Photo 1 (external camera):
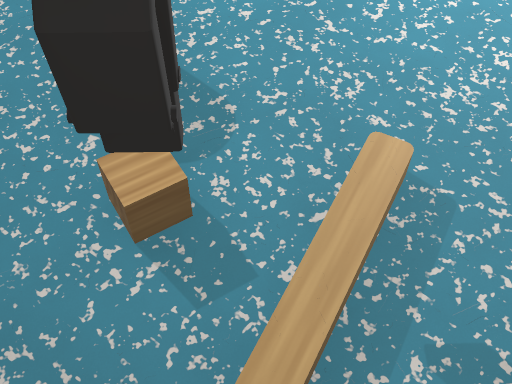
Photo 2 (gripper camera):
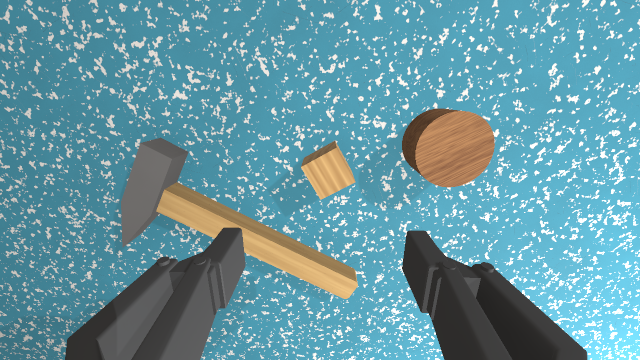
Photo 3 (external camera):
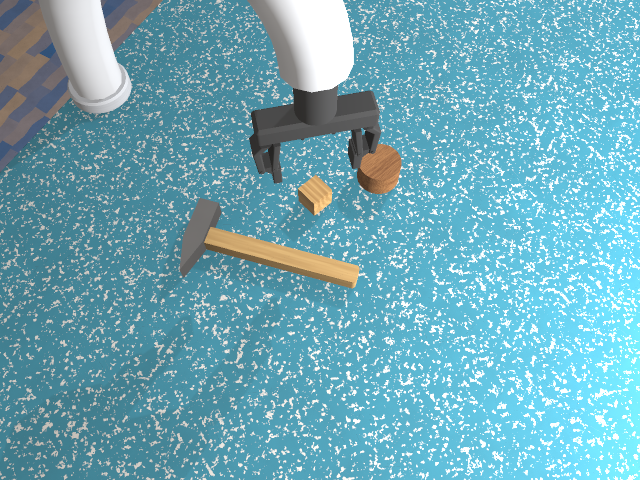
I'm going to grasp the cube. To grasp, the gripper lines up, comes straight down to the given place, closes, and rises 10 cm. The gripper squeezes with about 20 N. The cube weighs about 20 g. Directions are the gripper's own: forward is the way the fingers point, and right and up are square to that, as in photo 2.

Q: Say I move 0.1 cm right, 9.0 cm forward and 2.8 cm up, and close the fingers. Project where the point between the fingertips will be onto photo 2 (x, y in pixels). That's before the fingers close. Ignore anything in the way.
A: (326, 157)

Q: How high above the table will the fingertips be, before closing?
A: 2.0 cm

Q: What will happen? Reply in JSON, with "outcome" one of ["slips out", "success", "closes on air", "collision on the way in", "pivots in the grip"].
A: {"outcome": "success"}
